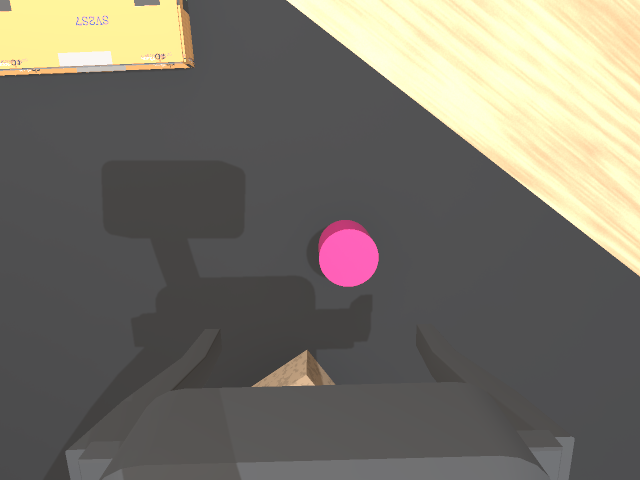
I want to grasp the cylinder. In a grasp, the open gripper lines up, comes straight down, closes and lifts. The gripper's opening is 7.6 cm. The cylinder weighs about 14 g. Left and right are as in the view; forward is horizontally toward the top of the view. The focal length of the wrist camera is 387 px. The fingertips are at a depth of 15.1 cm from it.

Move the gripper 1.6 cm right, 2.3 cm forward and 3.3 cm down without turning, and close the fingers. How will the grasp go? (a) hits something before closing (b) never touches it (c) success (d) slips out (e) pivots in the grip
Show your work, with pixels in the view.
Open fingertips: [270, 259] and [435, 255]
Their height above the table: 2.8 cm
Way in: clear.
Between the pads: nothing. They close 0.4 cm short of it.
Answer: b

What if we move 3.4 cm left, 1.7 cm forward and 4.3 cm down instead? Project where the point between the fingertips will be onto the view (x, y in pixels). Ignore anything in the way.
[248, 263]

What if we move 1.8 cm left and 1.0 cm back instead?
[273, 359]

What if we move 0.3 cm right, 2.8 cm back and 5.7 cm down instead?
[323, 335]

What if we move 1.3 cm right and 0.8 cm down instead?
[350, 327]

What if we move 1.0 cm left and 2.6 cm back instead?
[293, 396]

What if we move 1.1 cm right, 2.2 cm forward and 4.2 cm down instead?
[340, 254]

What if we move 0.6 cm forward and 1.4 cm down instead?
[318, 307]
